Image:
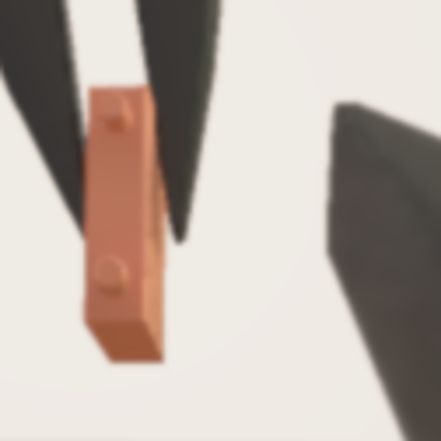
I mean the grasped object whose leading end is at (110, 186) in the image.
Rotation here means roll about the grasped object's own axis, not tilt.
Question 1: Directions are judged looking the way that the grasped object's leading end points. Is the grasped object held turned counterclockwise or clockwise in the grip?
counterclockwise
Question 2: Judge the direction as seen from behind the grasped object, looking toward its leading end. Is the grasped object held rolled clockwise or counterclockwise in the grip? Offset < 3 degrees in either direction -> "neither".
counterclockwise
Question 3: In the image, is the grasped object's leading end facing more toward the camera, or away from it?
toward
